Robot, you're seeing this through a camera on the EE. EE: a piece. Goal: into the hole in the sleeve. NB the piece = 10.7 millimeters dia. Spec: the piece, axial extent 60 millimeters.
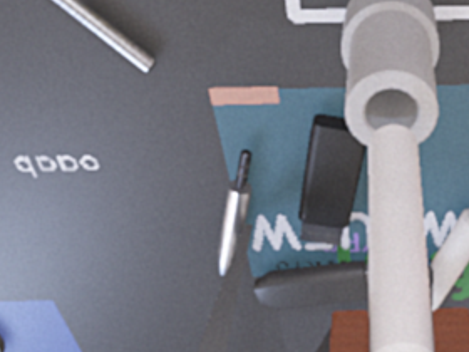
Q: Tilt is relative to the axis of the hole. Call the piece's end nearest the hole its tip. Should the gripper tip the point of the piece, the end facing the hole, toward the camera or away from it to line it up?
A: Away from it
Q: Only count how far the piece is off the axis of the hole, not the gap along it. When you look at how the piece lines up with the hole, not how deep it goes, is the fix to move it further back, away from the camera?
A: No
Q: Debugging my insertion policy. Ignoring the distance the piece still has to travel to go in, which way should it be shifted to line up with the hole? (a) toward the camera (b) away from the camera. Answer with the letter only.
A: a
